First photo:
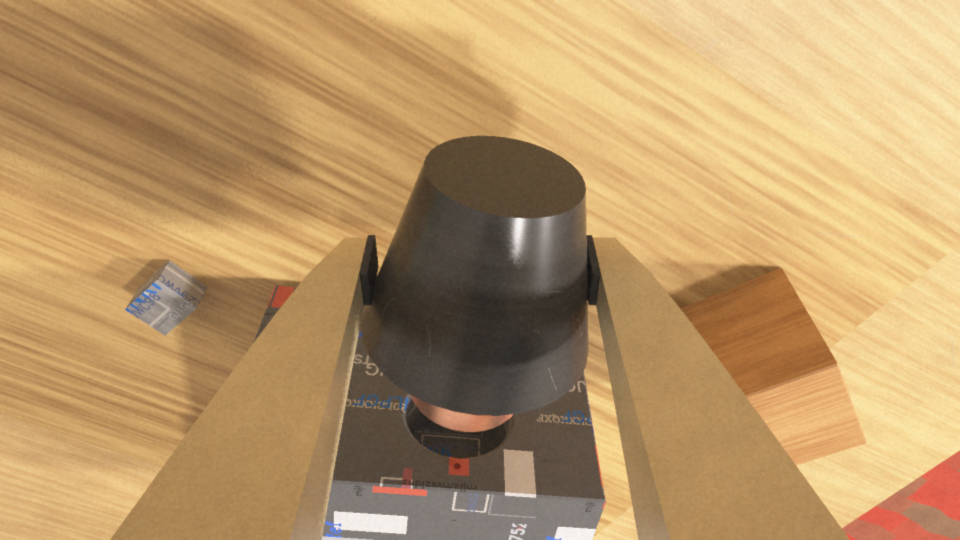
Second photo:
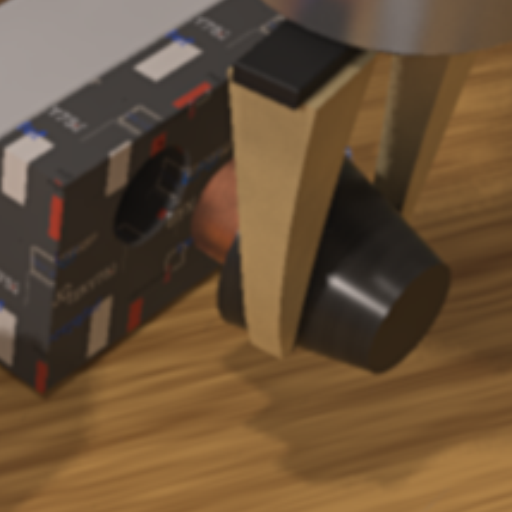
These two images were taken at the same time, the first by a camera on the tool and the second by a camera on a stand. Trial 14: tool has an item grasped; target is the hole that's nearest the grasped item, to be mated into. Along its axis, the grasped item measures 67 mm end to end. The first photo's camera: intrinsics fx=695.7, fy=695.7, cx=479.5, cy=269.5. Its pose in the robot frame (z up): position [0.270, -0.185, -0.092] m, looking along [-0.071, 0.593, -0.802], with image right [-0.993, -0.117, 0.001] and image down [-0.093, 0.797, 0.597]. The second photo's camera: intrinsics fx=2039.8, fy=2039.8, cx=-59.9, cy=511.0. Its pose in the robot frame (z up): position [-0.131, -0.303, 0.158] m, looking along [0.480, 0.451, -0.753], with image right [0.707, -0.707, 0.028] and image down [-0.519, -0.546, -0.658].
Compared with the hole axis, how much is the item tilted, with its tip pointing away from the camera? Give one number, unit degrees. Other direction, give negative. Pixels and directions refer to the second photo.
+1
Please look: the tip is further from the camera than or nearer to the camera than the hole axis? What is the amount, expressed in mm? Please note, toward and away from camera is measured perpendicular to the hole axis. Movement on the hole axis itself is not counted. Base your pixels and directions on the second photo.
Nearer, 10 mm
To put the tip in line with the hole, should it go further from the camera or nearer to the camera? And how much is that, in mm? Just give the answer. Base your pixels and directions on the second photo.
Further, 10 mm
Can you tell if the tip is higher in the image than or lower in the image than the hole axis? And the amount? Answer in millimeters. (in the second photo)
Higher, 10 mm
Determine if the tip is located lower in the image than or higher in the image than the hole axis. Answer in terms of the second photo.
Higher
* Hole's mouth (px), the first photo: (458, 412)
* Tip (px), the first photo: (464, 389)
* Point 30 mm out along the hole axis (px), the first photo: (469, 342)
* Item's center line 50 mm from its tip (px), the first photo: (493, 239)
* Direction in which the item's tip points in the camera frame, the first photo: [-0.14, 0.79, 0.59]
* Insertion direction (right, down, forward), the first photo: [-0.12, 0.80, 0.59]
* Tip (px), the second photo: (225, 200)
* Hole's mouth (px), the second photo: (152, 196)
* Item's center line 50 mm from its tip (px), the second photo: (360, 287)
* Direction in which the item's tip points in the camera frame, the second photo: [-0.69, -0.56, 0.46]
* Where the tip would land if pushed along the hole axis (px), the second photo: (158, 158)
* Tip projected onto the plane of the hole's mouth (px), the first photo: (455, 449)
